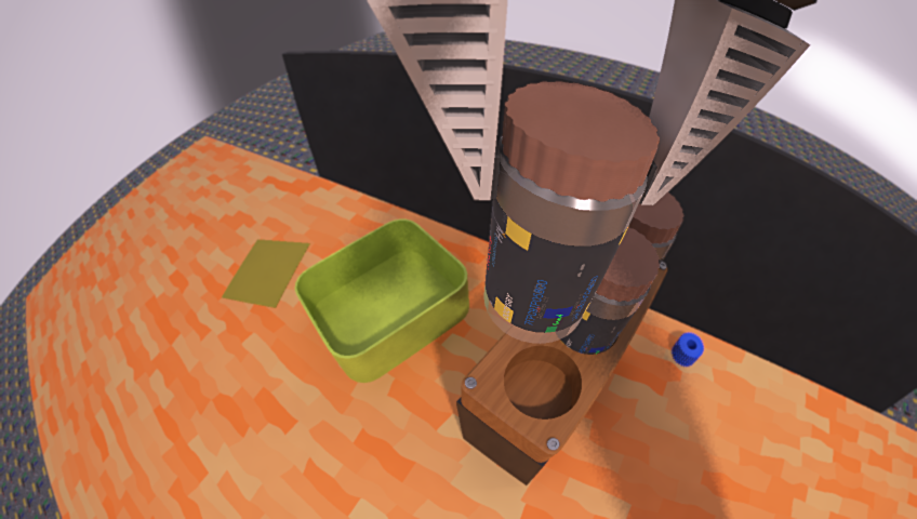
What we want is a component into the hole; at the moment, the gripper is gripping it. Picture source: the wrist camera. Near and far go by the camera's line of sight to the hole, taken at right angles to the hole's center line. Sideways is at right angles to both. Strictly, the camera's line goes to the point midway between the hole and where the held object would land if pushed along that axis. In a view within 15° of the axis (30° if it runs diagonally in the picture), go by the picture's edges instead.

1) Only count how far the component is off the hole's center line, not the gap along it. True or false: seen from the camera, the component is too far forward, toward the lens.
False
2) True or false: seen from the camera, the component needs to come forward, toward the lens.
True
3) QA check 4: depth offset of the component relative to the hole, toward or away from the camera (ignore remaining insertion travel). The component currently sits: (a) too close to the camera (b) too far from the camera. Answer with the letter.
b
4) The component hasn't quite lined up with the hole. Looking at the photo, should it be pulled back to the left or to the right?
It should be pulled back to the right.
